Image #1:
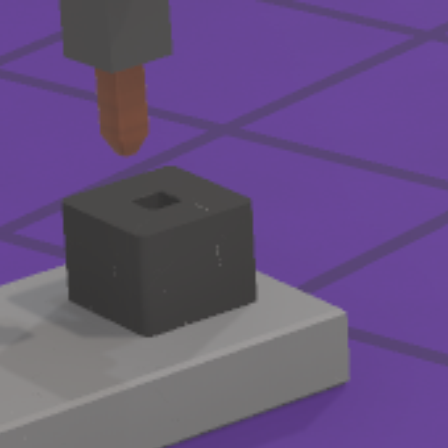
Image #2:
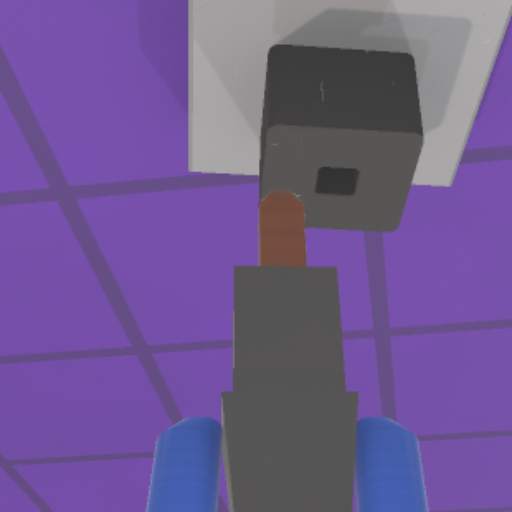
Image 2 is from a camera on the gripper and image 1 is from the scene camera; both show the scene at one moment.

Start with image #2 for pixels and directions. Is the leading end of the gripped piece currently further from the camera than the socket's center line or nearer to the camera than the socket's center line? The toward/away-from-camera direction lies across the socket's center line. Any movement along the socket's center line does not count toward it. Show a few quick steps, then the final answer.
Image #2: leading end at (280, 196), socket at (337, 182)
Image #1: leading end at (126, 153), socket at (156, 200)
Let g be the gap along the axis, d the offset away from image #2's camera, and s the offset to the right in image #2
s ≈ -6.5 mm
In image #2 it looks 1.2 mm out along the axis: 0.75 g + 0.66 d + 0.03 s = 1.2
In image #1 it looks -3.3 mm across the axis (right is positive): 0.74 d - 0.67 s = -3.3
Solving: g = 11.0 mm, d = -10.3 mm
Final answer: nearer

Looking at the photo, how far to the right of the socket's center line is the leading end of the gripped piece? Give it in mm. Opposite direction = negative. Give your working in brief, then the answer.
Leading end at (280, 196), socket at (337, 182)
Gap along the axis ≈ 10.9 mm
Pushed straight in, it lands at (280, 122)
Its miss has a component of 55.4 px to the left
Scale that way ≈ 8.58 px/mm
Offset = 55.4 / 8.58 = 6.5 mm
Final answer: -6.5

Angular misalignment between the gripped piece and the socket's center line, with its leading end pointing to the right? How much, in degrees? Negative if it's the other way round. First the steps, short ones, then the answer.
Leading end at (280, 196)
30 mm back along its center line: (288, 459)
If it were straight, that would be at (279, 459)
The difference has a component of 8.7 px to the right
At about 11.48 px/mm, that's 8.7 / 11.48 = 0.8 mm
Its back end leans asin(0.8 / 30) = 2° that way, so its leading end points to the left
Final answer: -2

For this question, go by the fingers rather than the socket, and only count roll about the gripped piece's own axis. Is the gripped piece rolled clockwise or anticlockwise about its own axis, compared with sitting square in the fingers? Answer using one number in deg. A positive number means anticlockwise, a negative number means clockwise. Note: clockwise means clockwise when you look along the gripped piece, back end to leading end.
-3
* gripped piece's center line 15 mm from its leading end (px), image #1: (116, 36)
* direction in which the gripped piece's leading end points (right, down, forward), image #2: [-0.03, -0.82, 0.57]
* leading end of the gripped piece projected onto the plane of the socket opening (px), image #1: (132, 235)
